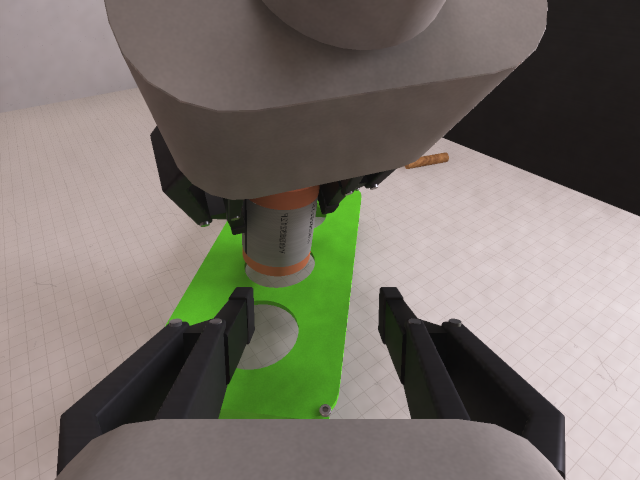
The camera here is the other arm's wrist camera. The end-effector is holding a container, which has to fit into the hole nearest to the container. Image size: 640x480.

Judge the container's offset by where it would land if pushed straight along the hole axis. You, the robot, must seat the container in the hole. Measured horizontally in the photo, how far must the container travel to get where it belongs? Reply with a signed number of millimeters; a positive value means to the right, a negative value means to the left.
+1.7 mm
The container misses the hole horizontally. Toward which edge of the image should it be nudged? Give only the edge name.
right
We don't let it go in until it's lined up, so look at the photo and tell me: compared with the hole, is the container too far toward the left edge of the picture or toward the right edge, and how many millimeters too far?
Toward the left edge, 1.7 mm
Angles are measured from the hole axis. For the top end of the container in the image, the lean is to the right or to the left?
right
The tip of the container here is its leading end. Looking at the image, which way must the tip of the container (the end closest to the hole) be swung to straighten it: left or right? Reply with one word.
right
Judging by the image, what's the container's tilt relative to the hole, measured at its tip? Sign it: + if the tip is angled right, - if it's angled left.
-7.8°
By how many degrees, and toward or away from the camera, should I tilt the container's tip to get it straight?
4.2 degrees, toward the camera.
